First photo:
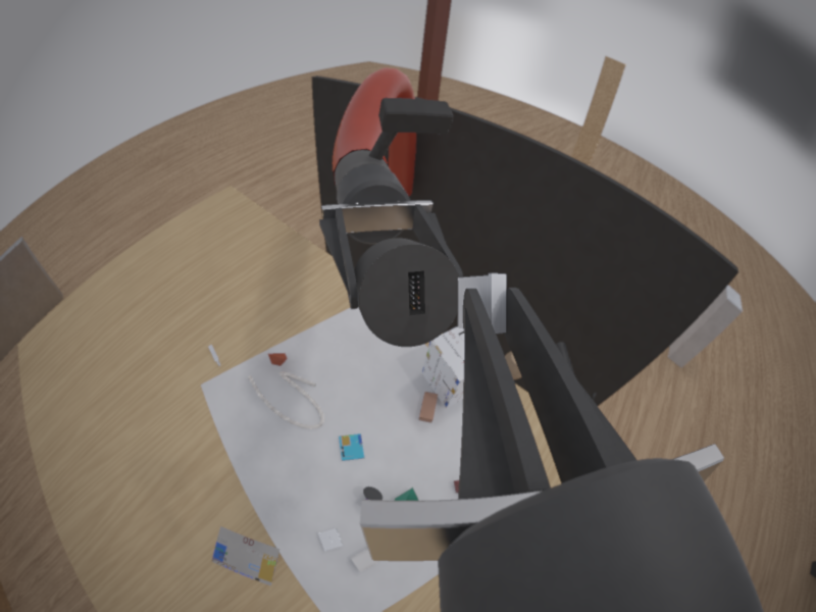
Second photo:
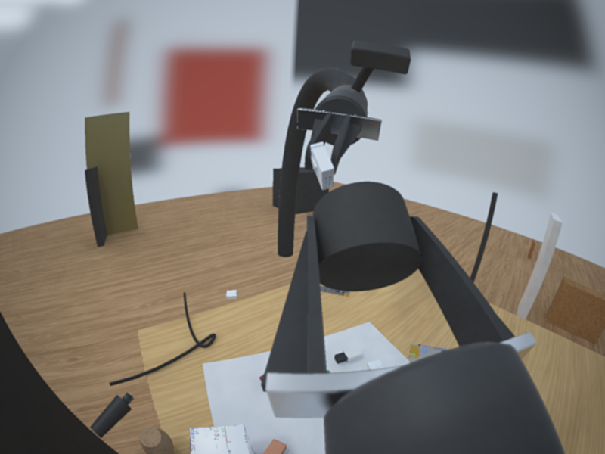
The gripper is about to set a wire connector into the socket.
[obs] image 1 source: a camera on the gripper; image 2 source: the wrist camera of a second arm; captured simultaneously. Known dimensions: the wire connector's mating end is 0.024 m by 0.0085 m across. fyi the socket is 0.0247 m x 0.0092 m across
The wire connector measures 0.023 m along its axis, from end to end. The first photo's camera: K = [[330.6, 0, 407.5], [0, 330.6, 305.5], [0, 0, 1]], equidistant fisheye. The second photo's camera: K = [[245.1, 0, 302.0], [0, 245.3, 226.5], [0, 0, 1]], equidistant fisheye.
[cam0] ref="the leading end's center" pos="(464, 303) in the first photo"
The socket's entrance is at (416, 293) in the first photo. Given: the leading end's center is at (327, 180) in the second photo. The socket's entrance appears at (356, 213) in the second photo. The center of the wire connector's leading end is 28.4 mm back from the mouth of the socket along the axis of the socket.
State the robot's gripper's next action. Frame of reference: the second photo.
Tilt the wire connector's back end 13° to the right and 17° further from the camera, pivoting on its leading end. Roll it 8° anticlockwise, as seen from its back end. Move the wire connector 15 mm to the right and 4 mm further from the camera. Then slide it straight in.
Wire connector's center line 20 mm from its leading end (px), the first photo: (493, 303)
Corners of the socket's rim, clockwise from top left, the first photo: (408, 272), (424, 270), (425, 313), (409, 315)
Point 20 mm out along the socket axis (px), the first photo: (428, 303)
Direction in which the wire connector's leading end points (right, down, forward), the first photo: [-0.50, -0.02, 0.87]
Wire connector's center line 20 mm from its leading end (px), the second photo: (318, 158)
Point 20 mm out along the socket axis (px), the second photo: (352, 190)
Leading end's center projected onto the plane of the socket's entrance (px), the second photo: (331, 212)
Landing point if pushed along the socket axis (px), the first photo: (443, 289)
